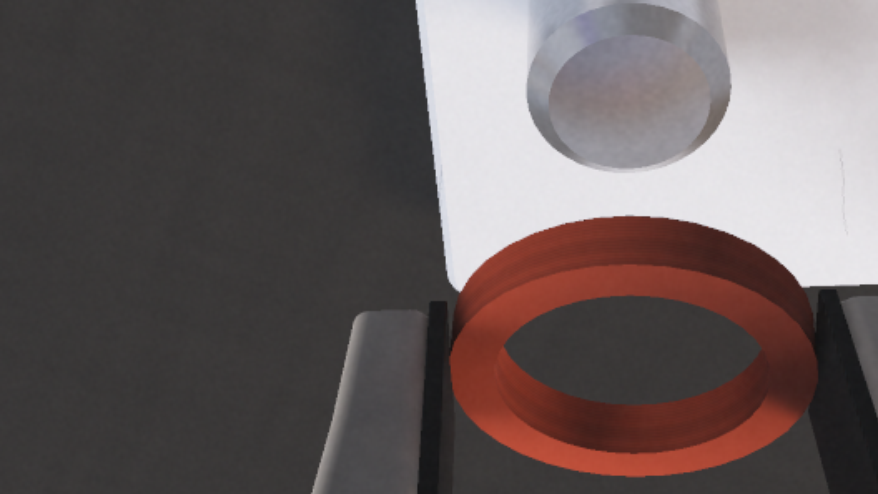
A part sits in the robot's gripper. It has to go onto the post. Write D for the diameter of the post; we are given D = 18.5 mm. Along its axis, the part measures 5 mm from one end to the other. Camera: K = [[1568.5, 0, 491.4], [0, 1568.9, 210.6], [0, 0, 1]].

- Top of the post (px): [629, 104]
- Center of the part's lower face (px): [631, 329]
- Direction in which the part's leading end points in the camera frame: [0.06, -0.76, 0.65]
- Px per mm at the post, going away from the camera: 9.2
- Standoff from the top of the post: 24.4 mm
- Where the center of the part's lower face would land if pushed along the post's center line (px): [620, 147]
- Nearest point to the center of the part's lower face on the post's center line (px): [642, 284]
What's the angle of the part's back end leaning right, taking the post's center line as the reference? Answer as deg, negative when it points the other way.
-3
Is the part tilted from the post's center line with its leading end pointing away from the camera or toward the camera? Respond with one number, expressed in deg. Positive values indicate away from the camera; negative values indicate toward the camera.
-11
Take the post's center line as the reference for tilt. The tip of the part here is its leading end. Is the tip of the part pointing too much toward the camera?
Yes
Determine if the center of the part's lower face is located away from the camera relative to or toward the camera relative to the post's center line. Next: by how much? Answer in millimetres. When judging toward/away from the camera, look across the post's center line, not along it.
Away, 4.7 mm
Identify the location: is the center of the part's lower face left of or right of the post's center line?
Left
